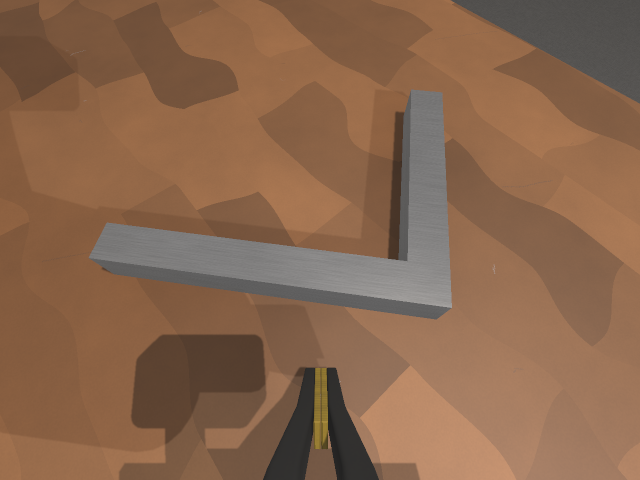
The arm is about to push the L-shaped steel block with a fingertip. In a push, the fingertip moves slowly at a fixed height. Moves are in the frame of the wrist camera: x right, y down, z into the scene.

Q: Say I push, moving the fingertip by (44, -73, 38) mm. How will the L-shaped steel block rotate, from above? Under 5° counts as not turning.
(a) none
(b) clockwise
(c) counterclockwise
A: c

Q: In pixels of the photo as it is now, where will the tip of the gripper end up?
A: (402, 213)

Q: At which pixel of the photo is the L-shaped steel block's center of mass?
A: (339, 227)

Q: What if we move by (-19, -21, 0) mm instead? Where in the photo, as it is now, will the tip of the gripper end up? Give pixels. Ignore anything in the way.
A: (277, 328)

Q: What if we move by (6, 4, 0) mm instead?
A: (334, 387)

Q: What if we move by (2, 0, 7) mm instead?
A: (324, 372)
